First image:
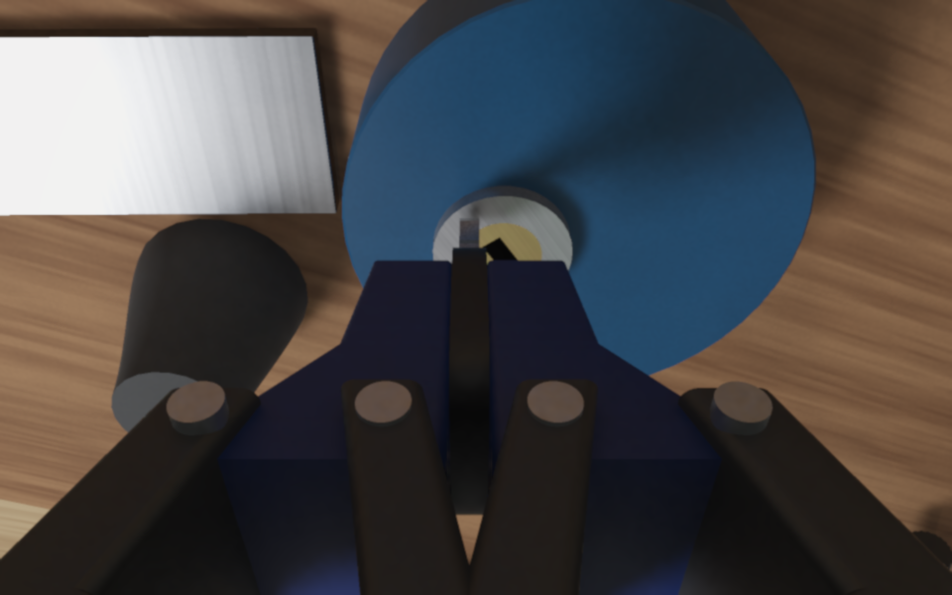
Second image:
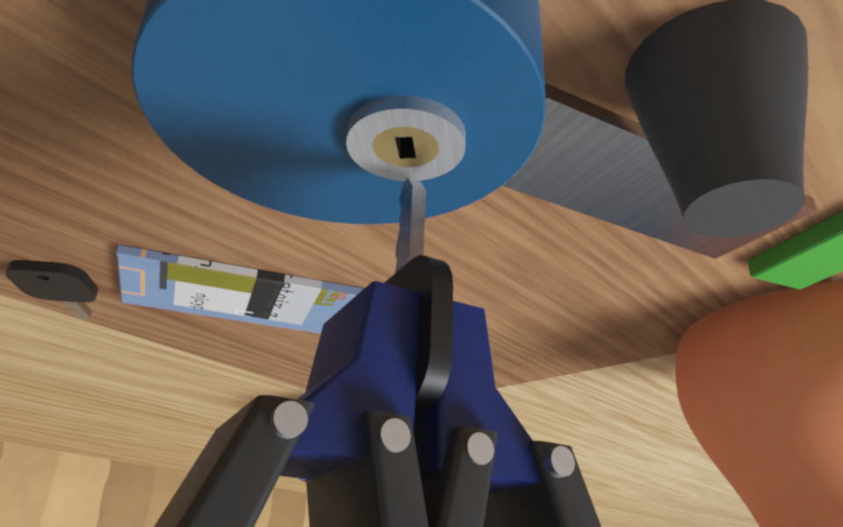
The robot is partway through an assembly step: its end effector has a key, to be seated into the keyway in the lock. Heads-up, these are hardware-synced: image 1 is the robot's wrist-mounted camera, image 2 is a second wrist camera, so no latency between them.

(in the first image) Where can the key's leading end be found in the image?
(469, 223)

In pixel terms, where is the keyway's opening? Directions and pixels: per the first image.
(502, 256)

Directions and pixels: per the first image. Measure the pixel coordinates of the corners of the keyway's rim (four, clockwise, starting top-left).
(482, 246), (499, 236), (522, 265), (505, 274)

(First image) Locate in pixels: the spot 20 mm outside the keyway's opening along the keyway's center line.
(507, 344)

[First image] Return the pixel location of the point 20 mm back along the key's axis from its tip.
(469, 311)

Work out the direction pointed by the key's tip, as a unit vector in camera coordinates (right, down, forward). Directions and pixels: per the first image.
[0.00, -0.63, 0.78]

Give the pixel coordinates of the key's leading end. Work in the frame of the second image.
(412, 182)

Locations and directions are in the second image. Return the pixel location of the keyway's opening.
(405, 147)

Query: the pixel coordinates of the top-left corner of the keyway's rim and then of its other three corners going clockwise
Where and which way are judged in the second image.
(394, 137), (412, 136), (416, 158), (399, 158)

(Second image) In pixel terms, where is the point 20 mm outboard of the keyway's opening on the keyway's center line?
(400, 245)

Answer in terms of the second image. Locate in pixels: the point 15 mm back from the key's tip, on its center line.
(409, 251)

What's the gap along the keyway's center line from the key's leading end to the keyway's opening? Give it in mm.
1.6 mm

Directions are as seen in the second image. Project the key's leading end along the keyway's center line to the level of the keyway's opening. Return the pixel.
(412, 175)

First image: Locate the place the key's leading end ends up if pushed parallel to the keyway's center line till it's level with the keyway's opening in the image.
(469, 217)

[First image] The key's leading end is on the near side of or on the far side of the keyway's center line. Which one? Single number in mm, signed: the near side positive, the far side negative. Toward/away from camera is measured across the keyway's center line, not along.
7.2

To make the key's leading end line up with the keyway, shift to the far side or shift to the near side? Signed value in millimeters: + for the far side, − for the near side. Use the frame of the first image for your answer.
7.2

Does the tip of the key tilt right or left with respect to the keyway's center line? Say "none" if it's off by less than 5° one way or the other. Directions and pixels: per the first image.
none

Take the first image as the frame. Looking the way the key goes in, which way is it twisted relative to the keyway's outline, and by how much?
Clockwise, 34°

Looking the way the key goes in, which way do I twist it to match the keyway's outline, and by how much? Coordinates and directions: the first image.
Counterclockwise, 34°
